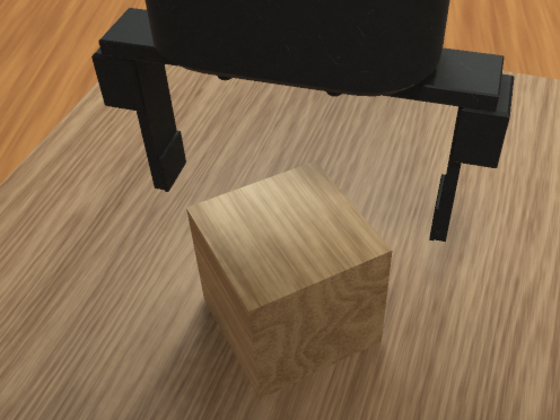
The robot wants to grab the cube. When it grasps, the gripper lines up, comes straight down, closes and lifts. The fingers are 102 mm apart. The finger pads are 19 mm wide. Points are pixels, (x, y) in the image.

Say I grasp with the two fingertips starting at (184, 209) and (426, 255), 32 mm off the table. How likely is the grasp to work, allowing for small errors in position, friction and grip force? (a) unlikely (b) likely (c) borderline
a
